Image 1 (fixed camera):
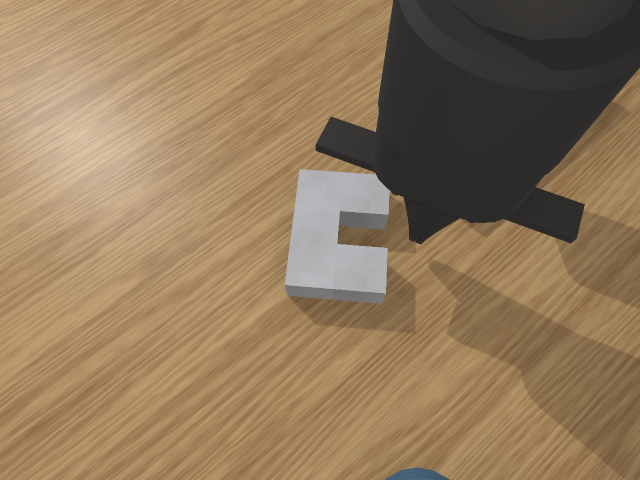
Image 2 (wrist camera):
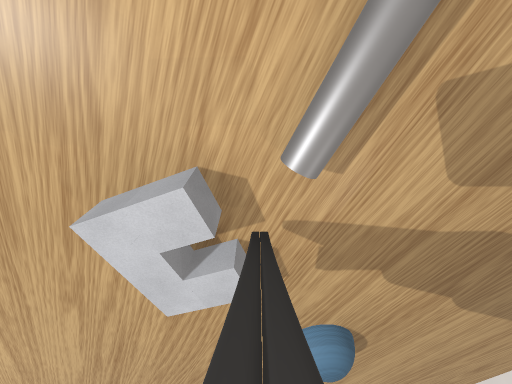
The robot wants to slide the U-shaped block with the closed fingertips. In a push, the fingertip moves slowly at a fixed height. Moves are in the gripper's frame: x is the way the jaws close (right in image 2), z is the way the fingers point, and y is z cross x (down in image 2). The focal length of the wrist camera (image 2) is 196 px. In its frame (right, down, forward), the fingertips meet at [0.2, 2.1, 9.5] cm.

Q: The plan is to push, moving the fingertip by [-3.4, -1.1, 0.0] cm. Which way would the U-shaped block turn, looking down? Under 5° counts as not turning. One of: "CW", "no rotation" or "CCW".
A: CCW
